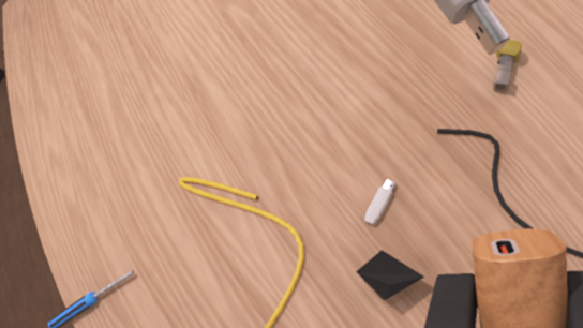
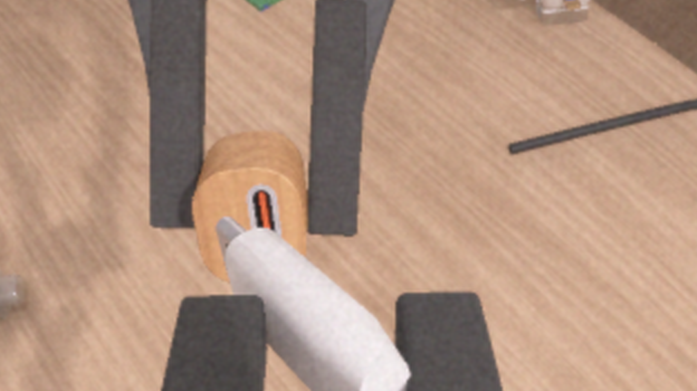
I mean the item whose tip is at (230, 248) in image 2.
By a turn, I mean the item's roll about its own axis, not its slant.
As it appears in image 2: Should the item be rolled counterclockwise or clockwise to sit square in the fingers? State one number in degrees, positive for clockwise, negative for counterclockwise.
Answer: +10

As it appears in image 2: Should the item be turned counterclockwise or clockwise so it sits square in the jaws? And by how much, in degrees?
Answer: Clockwise, 10 degrees
